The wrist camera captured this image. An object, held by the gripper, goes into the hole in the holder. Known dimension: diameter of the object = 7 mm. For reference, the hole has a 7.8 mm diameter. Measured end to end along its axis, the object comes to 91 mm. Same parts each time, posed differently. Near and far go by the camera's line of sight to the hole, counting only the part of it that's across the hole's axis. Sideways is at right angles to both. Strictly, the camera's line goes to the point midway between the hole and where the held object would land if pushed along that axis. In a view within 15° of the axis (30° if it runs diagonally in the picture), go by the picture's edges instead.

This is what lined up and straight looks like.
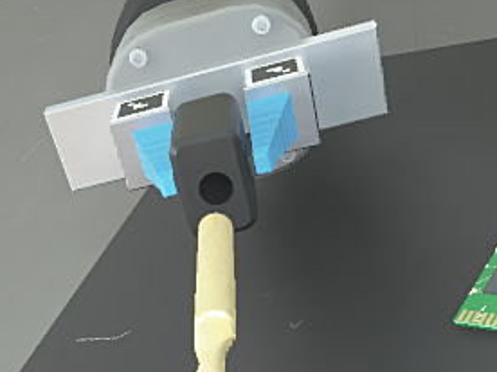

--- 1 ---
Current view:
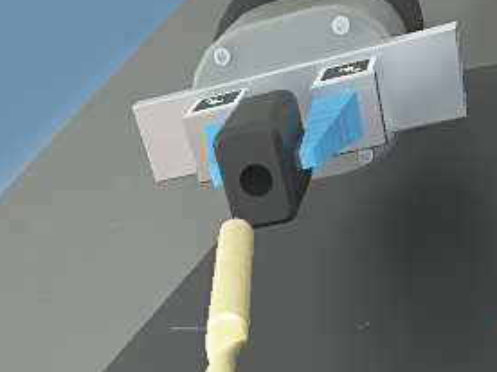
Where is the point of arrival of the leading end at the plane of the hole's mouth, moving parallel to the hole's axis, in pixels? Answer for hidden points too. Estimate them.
(262, 183)

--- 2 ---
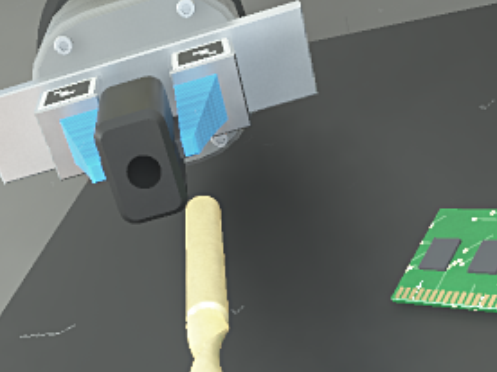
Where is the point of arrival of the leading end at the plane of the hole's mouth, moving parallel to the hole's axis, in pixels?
(198, 170)

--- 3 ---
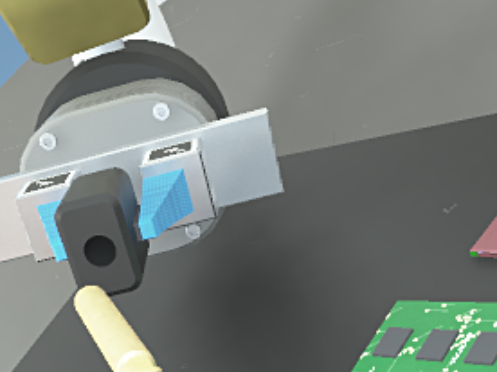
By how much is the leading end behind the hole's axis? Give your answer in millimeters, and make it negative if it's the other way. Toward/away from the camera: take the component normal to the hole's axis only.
1
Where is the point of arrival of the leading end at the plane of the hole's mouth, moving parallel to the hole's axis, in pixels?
(104, 259)

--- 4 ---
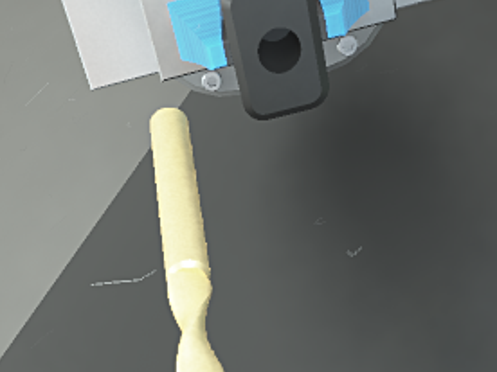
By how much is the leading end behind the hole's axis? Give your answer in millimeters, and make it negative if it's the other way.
11
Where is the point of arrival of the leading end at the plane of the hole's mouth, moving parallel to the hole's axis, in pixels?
(169, 118)

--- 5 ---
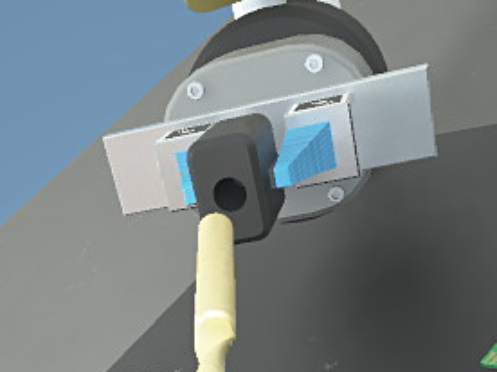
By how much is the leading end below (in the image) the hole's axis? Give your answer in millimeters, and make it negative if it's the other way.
1
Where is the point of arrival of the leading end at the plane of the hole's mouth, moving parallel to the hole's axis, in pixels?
(234, 200)

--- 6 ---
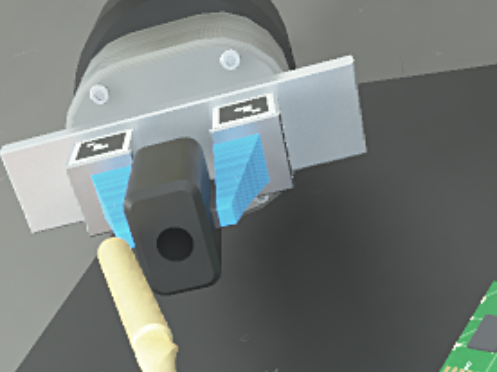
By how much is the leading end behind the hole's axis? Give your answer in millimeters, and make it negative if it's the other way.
3
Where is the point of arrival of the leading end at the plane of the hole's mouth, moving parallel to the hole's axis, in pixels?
(114, 248)

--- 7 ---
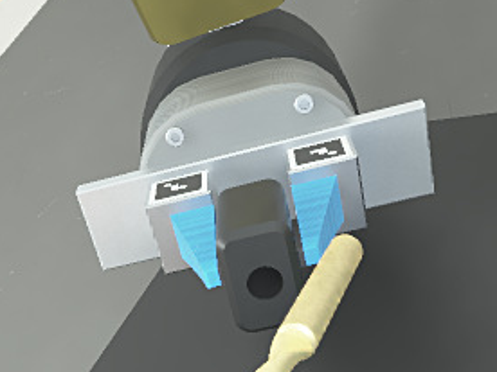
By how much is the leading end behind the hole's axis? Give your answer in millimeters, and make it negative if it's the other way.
-5
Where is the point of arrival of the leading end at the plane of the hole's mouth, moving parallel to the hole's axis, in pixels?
(344, 244)
